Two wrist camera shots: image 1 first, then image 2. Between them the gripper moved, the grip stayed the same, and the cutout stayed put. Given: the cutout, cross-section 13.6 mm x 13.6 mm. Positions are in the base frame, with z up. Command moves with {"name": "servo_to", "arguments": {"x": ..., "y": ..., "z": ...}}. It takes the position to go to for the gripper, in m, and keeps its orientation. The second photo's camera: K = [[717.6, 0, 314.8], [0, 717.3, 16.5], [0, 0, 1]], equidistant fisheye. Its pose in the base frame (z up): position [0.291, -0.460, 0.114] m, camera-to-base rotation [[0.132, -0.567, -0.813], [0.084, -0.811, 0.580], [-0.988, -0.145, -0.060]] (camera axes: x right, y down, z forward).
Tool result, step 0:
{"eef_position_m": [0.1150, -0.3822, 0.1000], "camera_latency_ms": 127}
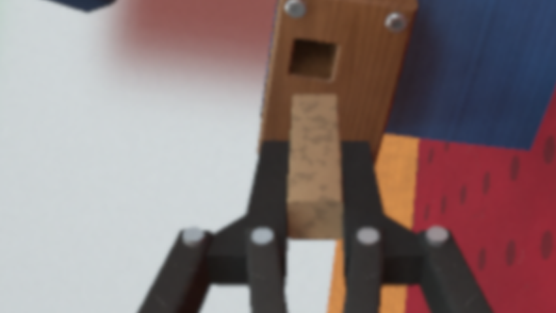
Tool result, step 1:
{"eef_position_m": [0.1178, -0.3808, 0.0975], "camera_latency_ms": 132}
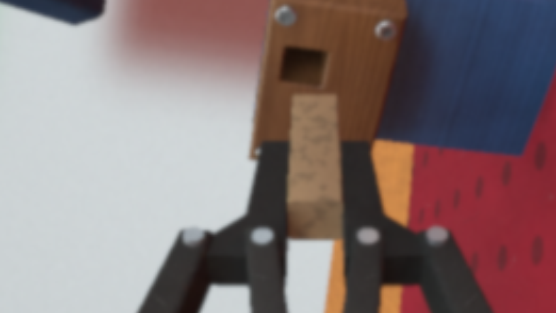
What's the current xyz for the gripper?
[0.1178, -0.3808, 0.0975]
